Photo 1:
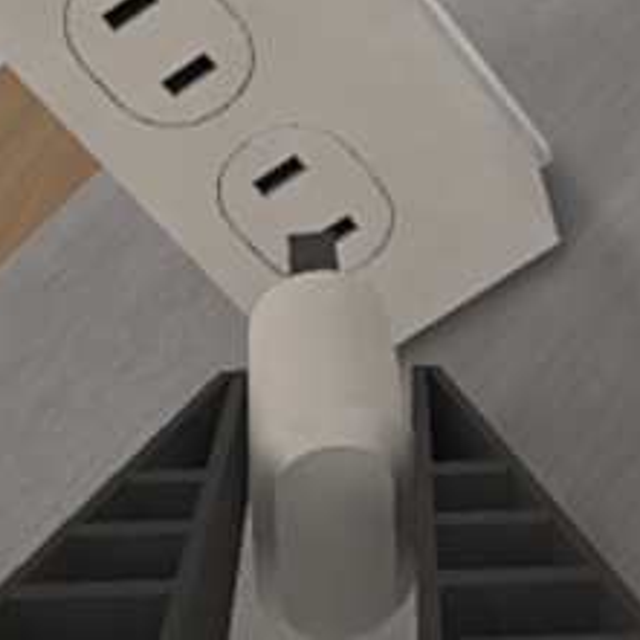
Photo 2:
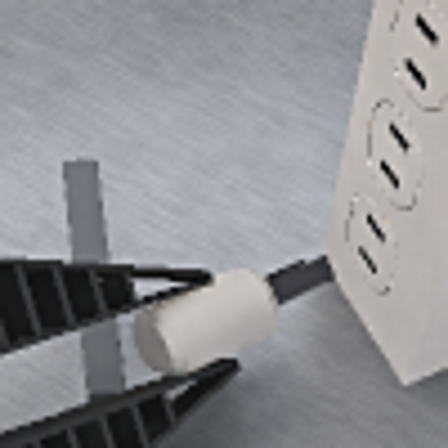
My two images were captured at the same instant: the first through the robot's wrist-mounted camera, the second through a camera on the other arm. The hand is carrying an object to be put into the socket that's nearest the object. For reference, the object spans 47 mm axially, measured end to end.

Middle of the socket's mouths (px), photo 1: (306, 206)
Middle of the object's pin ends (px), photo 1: (312, 276)
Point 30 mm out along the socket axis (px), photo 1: (299, 341)
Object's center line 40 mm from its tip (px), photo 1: (331, 491)
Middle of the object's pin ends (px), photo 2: (319, 268)
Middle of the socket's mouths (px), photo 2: (371, 244)
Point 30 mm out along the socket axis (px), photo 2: (264, 283)
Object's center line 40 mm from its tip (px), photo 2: (178, 334)
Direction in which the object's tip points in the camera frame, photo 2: [0.85, -0.39, 0.35]
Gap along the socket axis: 14.5 mm
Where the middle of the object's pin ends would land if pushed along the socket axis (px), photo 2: (370, 249)
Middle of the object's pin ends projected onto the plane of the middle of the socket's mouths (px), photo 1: (314, 216)

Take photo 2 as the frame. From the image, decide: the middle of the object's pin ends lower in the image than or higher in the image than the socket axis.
Lower

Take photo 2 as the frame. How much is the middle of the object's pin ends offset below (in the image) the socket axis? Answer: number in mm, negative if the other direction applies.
1.1

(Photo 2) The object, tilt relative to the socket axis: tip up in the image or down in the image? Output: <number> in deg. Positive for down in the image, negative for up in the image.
-4.6

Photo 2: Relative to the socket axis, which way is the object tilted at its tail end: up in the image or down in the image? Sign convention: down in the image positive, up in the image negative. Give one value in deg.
4.6

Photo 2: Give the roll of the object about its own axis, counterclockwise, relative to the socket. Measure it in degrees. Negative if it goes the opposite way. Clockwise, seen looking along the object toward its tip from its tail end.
-35.1

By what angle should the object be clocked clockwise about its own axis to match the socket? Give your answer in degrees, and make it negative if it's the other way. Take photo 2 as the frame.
-35.1

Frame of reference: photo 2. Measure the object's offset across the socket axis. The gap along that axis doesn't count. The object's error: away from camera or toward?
Away from the camera.

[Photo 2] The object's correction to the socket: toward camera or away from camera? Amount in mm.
Toward camera, 1.9 mm.

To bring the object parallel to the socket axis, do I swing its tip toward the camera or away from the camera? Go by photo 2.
Toward
